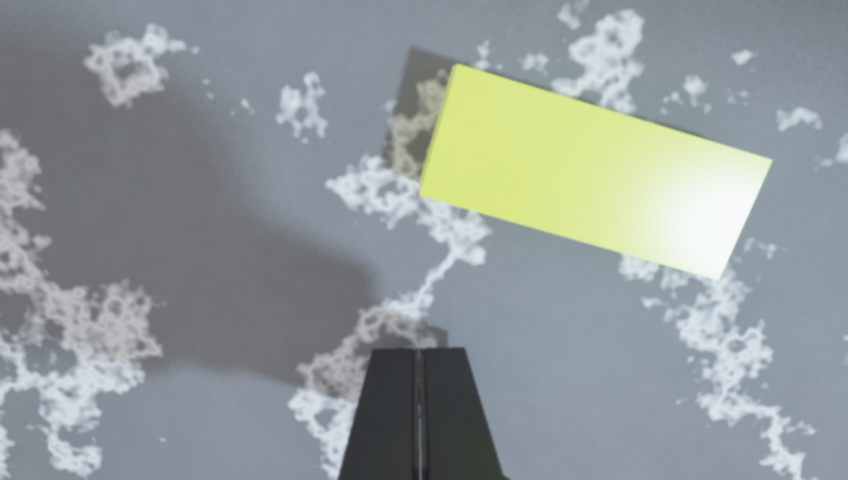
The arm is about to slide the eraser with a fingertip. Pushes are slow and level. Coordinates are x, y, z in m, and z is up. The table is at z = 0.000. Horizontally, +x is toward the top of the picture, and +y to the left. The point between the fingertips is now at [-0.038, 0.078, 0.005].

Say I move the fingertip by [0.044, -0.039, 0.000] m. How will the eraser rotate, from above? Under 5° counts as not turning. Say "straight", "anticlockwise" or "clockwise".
anticlockwise

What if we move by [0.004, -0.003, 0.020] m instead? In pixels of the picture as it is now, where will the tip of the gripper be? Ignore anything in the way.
[438, 423]

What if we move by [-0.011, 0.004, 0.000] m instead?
[401, 430]
